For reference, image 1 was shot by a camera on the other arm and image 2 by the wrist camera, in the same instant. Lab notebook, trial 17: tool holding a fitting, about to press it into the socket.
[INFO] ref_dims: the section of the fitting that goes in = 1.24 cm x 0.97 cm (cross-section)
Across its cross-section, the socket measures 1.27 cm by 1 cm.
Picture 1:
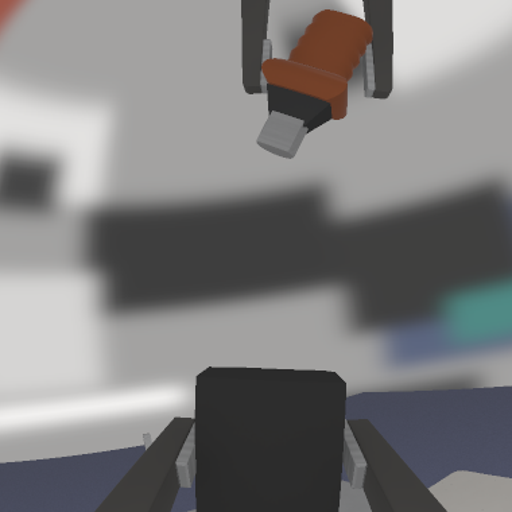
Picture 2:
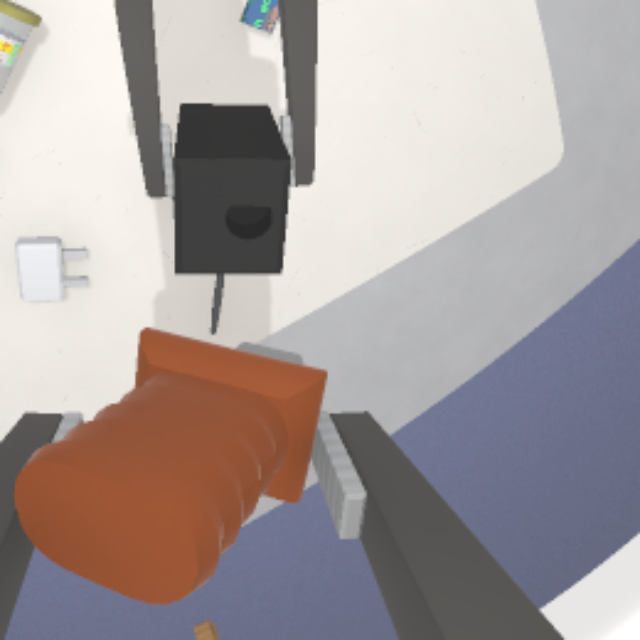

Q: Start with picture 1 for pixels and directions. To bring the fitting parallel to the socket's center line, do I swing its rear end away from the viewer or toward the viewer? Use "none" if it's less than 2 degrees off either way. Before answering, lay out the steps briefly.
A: If it were straight, the fitting would be seen about 129° from end-on
It's seen about 103° from end-on
Its rear end leans 129 - 103 = 26° toward the viewer, so its leading end points away from the viewer
Answer: Away

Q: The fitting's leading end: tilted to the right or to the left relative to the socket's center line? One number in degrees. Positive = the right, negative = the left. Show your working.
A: Leading end at (274, 149)
50 mm back along its center line: (340, 32)
If it were straight, that would be at (283, 58)
The difference has a component of 49.4 px to the right
At about 2.84 px/mm, that's 49.4 / 2.84 = 17.4 mm
Its rear end leans asin(17.4 / 50) = 20° that way, so its leading end points to the left
Answer: -20

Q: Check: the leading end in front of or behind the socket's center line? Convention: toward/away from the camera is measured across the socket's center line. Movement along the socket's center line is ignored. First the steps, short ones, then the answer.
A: Picture 1: leading end at (274, 149), socket at (257, 368)
Picture 2: leading end at (269, 366), socket at (249, 218)
Let g be the gap along the axis, d the offset away from picture 1's camera, and s the offset to the right in picture 1
s ≈ 1.1 mm
In picture 1 it looks 63.0 mm out along the axis: 1.0 g + 0.01 d = 63.0
In picture 2 it looks 25.5 mm out along the axis: 0.45 g + 0.89 d - 0.07 s = 25.5
Solving: g = 63.0 mm, d = -3.1 mm
Answer: In front

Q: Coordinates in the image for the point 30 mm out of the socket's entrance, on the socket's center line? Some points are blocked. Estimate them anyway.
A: (263, 254)

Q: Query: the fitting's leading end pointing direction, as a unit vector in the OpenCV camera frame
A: [-0.42, 0.87, 0.26]

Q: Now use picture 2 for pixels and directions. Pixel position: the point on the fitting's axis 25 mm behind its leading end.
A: (216, 420)

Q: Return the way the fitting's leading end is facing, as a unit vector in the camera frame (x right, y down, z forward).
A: [0.33, -0.11, 0.94]

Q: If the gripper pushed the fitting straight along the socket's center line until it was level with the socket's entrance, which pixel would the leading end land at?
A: (244, 209)

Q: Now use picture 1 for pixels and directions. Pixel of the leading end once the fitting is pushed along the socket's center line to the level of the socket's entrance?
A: (261, 368)

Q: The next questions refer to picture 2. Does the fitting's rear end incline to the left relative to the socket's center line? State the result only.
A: Yes

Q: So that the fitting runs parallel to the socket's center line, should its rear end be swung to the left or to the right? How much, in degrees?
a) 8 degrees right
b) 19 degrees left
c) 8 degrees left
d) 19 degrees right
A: d
